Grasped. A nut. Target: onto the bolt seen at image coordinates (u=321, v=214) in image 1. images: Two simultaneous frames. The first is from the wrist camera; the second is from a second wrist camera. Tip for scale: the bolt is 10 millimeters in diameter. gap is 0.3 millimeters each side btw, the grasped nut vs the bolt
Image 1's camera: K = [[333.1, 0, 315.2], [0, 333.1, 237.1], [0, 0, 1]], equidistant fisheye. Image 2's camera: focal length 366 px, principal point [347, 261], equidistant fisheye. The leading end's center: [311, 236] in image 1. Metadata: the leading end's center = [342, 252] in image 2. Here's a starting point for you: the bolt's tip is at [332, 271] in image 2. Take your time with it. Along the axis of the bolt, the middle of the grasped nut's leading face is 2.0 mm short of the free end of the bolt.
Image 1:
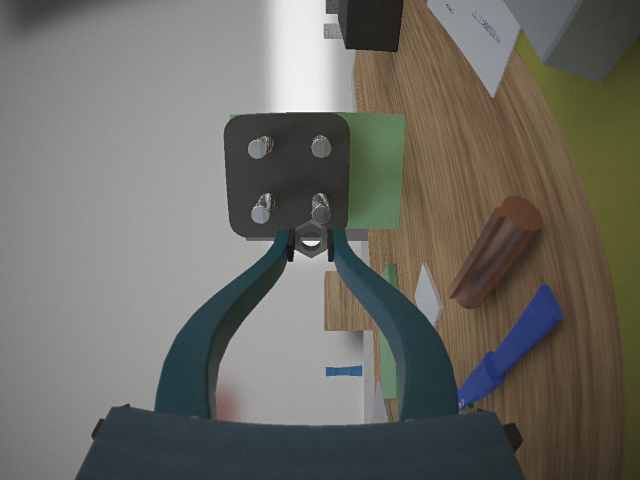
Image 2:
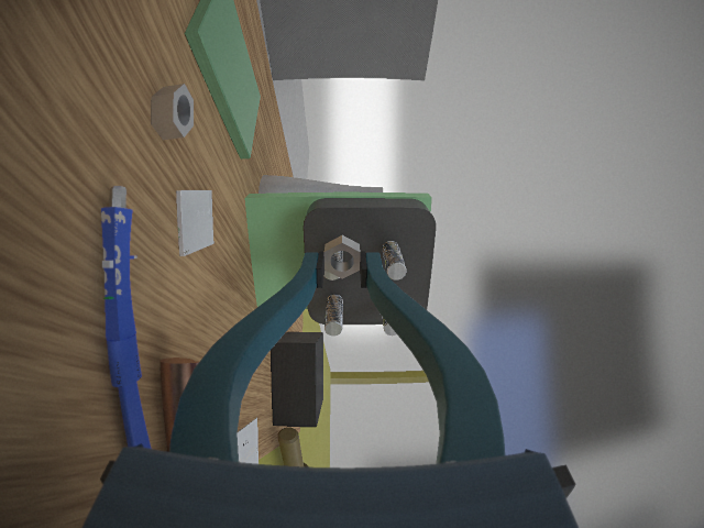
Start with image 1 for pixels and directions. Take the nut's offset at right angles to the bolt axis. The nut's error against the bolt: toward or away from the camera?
Away
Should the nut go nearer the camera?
Yes
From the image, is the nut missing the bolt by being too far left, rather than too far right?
Yes
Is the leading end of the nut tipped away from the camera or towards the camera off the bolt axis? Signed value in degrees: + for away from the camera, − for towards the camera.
3
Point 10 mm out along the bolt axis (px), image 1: [321, 220]
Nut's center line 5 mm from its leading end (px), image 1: [311, 239]
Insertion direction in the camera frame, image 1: [0.00, -0.36, 0.93]
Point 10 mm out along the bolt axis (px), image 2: [331, 281]
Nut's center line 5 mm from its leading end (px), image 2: [342, 257]
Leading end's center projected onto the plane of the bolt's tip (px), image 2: [342, 251]
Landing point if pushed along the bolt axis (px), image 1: [311, 234]
